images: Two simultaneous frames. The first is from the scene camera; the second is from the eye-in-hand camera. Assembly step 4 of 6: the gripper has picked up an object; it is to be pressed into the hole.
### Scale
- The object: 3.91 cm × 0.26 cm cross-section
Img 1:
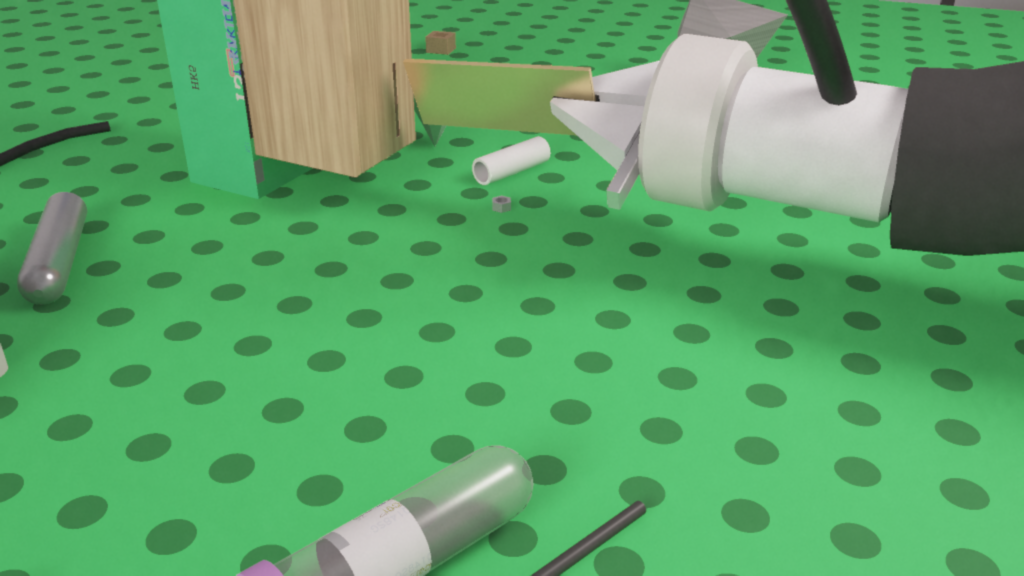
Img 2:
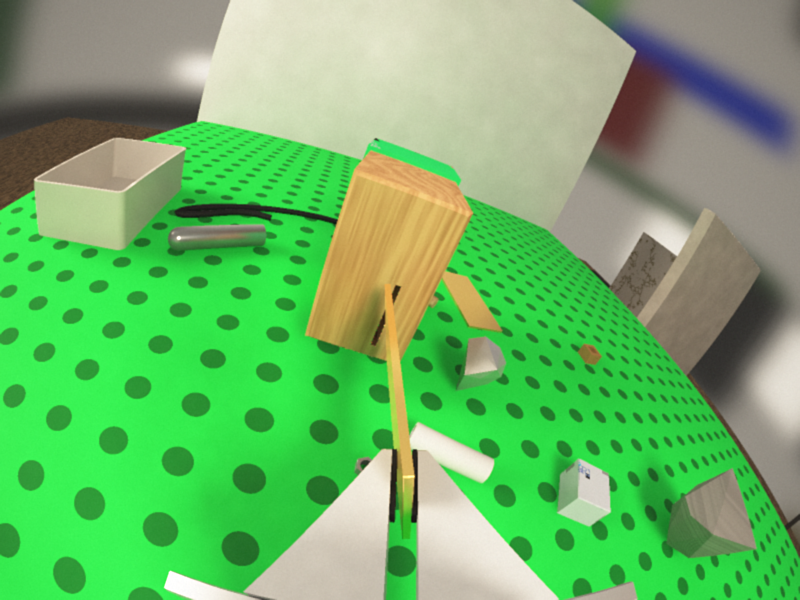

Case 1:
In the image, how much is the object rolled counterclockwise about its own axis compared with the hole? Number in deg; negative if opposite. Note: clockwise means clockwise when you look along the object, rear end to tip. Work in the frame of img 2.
20
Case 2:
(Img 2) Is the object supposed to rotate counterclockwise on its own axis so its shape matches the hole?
no
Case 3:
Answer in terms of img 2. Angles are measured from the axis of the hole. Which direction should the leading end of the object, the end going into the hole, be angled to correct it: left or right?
right
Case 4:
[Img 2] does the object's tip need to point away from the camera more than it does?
no
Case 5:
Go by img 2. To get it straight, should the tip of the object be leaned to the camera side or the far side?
Lean it 3° to the camera side.
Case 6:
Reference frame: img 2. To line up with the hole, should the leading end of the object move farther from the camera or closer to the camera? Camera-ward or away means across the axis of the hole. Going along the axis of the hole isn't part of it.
farther
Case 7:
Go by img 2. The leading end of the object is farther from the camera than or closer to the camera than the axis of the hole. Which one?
closer
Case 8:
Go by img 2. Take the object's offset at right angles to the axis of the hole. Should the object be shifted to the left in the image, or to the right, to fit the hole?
It should be shifted to the left.
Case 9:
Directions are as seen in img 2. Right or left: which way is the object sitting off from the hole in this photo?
right
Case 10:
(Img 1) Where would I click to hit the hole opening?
[396, 100]
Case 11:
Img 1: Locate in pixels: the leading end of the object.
[414, 92]
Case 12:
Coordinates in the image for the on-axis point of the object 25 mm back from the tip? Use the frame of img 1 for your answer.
[458, 94]
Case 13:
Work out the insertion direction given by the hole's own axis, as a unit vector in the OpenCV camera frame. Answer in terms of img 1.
[-0.89, -0.23, 0.39]
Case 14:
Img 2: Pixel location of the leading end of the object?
[388, 320]
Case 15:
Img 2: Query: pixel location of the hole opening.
[385, 317]
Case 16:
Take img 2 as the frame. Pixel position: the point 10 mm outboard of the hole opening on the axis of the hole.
[383, 328]
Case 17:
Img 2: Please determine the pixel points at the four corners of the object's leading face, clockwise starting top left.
[384, 284], [390, 283], [391, 353], [386, 353]
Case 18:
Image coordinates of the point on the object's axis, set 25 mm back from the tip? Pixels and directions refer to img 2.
[391, 353]
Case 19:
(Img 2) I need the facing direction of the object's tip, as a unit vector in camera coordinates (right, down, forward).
[-0.08, -0.48, 0.87]
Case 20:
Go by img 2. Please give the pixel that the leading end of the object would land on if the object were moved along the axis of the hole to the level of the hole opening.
[389, 308]
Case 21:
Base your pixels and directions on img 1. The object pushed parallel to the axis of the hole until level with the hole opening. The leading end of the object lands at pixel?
[395, 88]
